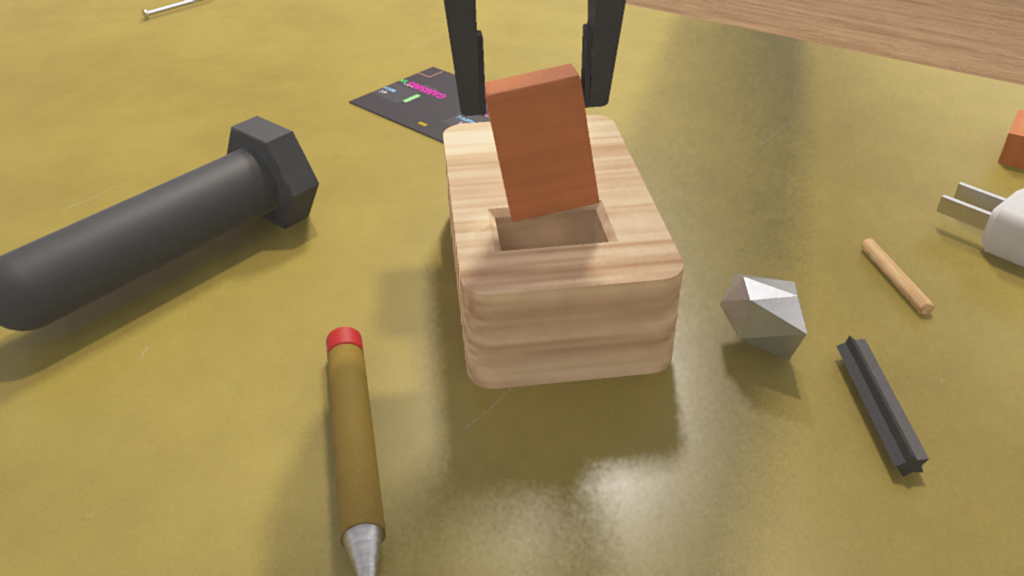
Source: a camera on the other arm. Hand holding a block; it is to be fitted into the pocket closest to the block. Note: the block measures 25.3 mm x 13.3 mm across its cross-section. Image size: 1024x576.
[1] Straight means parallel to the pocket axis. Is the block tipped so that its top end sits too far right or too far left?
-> left
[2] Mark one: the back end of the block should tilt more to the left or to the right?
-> right
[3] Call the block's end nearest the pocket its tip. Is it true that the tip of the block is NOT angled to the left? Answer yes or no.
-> yes
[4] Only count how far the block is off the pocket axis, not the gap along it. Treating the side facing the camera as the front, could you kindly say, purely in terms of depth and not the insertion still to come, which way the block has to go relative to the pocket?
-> Toward the front
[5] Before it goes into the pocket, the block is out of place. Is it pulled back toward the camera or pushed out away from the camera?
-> Pushed out
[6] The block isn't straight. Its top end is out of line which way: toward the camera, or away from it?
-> away
